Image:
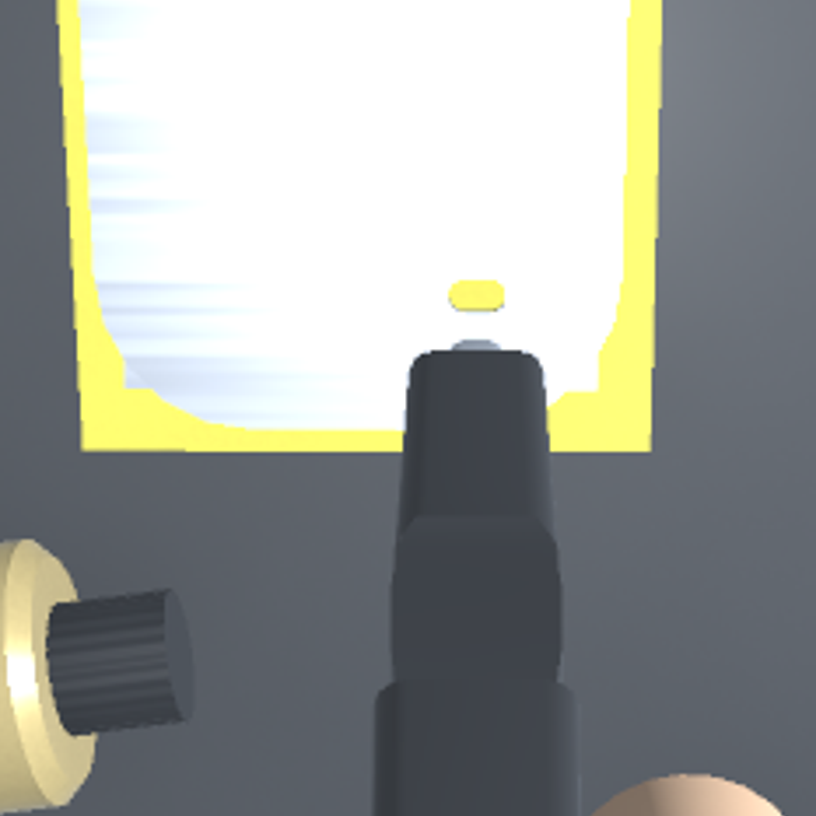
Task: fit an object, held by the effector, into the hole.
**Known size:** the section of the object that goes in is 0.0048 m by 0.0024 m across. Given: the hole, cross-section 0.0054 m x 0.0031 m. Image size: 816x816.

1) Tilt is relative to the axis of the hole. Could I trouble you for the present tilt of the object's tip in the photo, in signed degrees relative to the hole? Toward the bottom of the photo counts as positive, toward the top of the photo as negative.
-14°
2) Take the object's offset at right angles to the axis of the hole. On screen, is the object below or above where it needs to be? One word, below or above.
below
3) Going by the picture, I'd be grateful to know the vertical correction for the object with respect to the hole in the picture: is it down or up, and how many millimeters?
Up, 3 mm
